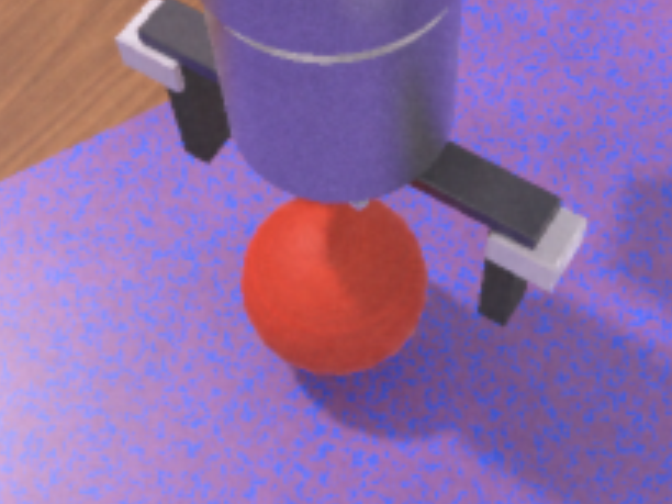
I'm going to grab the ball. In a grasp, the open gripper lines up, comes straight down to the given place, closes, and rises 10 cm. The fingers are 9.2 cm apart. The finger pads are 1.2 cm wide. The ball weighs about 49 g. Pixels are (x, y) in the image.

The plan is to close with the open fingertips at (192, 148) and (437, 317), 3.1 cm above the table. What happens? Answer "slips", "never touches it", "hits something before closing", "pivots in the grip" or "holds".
holds
